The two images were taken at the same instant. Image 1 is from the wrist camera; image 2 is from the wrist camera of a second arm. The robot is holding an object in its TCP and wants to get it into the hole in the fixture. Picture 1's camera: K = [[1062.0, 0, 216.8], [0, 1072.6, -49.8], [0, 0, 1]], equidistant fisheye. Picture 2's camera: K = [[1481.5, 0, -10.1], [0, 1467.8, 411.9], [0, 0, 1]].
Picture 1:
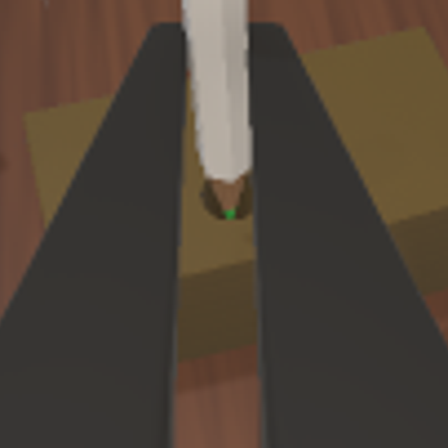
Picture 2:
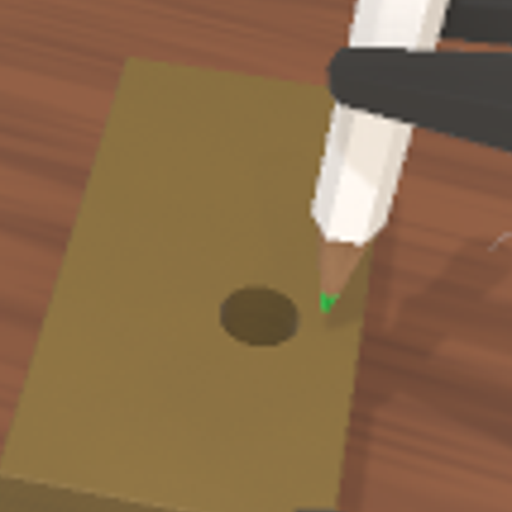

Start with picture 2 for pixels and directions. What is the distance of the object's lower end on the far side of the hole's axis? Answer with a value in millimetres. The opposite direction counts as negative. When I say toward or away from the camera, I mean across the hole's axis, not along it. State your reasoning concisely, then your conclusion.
Picture 2: lower end at (325, 310), hole at (259, 316)
Picture 1: lower end at (230, 217), hole at (230, 194)
Let g be the gap along the axis, d the offset away from picture 2's camera, and s the offset to the right in picture 2
s ≈ 8.5 mm
In picture 2 it looks 2.3 mm out along the axis: 0.67 g + 0.74 d - 0.02 s = 2.3
In picture 1 it looks 0.0 mm across the axis (right is positive): 0.96 d + 0.27 s = 0.0
Solving: g = 6.3 mm, d = -2.4 mm
Answer: -2.4
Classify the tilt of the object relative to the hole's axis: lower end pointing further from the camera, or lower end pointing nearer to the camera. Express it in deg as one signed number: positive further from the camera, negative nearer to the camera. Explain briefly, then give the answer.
If it were straight, the object would be seen about 43° from end-on
It's seen about 40° from end-on
Its upper end leans 43 - 40 = 3° nearer to the camera, so its lower end points further from the camera
Answer: +3
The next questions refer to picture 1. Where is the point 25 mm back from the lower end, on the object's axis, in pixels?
(224, 136)
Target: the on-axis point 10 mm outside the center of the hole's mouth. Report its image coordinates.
(231, 164)
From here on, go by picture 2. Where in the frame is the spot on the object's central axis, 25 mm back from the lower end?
(357, 181)
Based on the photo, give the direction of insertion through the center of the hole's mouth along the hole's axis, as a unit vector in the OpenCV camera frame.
[0.02, 0.61, 0.79]
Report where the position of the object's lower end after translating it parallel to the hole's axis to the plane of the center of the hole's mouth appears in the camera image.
(317, 340)
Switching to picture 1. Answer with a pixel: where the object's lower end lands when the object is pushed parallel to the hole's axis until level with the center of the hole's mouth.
(230, 235)
